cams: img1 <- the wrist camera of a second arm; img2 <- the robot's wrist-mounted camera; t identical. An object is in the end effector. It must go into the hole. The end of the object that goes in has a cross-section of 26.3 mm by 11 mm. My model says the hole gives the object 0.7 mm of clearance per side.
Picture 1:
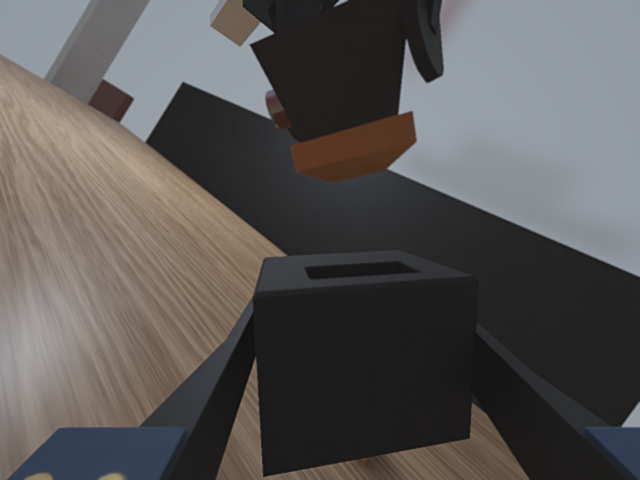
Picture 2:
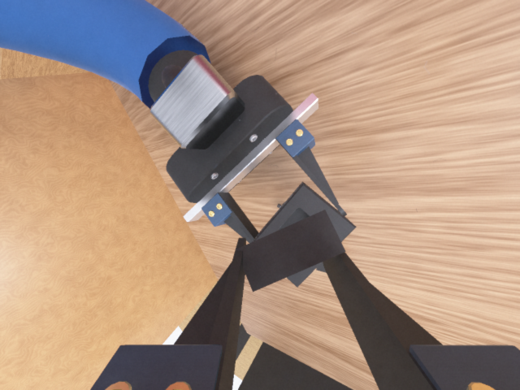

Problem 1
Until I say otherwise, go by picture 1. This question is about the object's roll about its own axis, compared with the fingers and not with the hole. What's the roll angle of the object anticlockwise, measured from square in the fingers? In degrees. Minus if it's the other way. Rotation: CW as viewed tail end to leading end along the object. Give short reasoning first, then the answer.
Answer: Across its leading end, its midline runs from (333, 182) to (385, 170)
Square in the fingers, that would run from (337, 181) to (382, 171)
So it's rolled about 24° anticlockwise
Answer: 24

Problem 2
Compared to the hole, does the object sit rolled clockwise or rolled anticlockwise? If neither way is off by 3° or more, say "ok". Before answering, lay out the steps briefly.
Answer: Across its leading end, its midline runs from (333, 182) to (385, 170)
Matched to the hole, that would run from (333, 182) to (382, 170)
So it's rolled about 25° clockwise
Answer: clockwise

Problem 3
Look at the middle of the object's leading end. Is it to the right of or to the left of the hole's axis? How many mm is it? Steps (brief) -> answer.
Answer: Leading end at (358, 176), hole at (360, 269)
Gap along the axis ≈ 22.9 mm
Pushed straight in, it lands at (359, 271)
Its miss has a component of 1.8 px to the left
Scale that way ≈ 4.02 px/mm
Offset = 1.8 / 4.02 = 0.4 mm
Answer: left, 0.4 mm

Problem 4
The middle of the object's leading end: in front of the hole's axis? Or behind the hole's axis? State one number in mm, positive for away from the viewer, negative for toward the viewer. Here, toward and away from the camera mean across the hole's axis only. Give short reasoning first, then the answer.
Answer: Picture 1: leading end at (358, 176), hole at (360, 269)
Picture 2: leading end at (286, 240), hole at (290, 232)
Let g be the gap along the axis, d the offset away from picture 1's camera, and s the offset to the right in picture 1
s ≈ -0.5 mm
In picture 1 it looks 21.7 mm out along the axis: 0.97 g + 0.24 d = 21.7
In picture 2 it looks -1.3 mm across the axis (right is positive): 0.67 d - 0.74 s = -1.3
Solving: g = 23.0 mm, d = -2.5 mm
Answer: -2.5

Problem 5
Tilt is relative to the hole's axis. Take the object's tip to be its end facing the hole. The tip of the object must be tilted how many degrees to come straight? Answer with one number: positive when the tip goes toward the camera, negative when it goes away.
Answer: +7°

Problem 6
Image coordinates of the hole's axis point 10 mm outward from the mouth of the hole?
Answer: (360, 230)

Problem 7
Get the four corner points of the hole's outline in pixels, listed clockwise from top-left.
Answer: (304, 266), (400, 261), (424, 271), (310, 279)

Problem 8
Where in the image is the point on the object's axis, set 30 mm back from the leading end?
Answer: (331, 33)

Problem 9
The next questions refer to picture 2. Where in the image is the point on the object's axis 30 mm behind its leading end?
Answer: (289, 250)

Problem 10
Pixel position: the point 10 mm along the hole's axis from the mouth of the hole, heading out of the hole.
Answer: (289, 237)

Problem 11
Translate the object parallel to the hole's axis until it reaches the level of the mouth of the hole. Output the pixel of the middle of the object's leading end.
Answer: (289, 228)

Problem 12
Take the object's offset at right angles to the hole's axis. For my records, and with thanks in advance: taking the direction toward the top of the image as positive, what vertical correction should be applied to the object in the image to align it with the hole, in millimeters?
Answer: -2.3 mm

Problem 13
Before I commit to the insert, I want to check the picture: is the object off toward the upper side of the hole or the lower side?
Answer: It's off toward the upper side in the picture.
